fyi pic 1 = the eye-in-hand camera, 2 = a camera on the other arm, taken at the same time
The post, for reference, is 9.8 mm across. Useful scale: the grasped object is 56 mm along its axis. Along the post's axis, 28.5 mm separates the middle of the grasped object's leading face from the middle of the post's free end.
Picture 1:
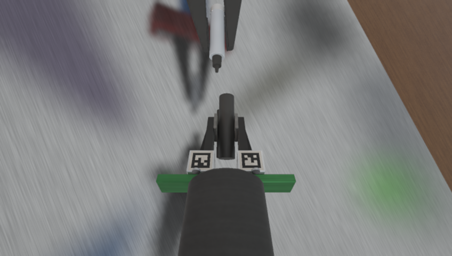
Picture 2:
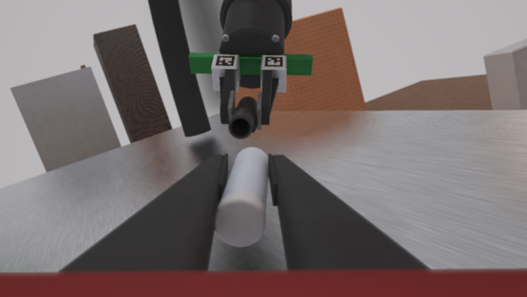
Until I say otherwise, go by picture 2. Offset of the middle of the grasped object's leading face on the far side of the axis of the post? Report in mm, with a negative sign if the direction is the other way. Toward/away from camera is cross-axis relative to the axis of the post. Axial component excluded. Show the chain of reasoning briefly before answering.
Picture 2: leading end at [240, 127], post at [254, 152]
Picture 1: leading end at [226, 96], post at [216, 72]
Let g be the gap along the axis, d the offset away from picture 2's camera, and s the offset to the right in picture 2
s ≈ -10.9 mm
In picture 2 it looks 11.9 mm out along the axis: 0.29 g - 0.95 d - 0.1 s = 11.9
In picture 1 it looks 21.0 mm out along the axis: 0.85 g + 0.49 d + 0.18 s = 21.0
Solving: g = 28.5 mm, d = -2.7 mm
Answer: -2.7
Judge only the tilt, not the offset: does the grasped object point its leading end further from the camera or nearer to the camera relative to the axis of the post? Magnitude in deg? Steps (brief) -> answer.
Leading end at [240, 127]
50 mm back along its center line: [247, 108]
If it were straight, that would be at [247, 111]
The difference has a component of 2.9 px nearer to the camera
At about 1.47 px/mm, that's 2.9 / 1.47 = 2.0 mm
Its rear end leans asin(2.0 / 50) = 2° that way, so its leading end points further from the camera
Answer: 2 degrees further
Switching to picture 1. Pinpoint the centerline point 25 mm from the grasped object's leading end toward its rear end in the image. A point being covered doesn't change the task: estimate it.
[226, 122]
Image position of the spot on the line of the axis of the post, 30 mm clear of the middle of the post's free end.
[216, 100]
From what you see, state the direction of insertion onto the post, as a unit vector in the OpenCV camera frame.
[0.00, -0.96, 0.26]
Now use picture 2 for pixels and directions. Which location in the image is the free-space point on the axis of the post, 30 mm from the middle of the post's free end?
[257, 137]
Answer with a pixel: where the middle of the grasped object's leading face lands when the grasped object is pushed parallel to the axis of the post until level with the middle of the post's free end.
[234, 140]
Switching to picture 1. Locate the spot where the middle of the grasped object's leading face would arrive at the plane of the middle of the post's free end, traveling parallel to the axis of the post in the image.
[226, 68]
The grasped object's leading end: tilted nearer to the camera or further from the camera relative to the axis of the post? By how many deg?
2 degrees further
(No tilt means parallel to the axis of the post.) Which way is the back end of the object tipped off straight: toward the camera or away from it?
The back end is tipped toward the camera.
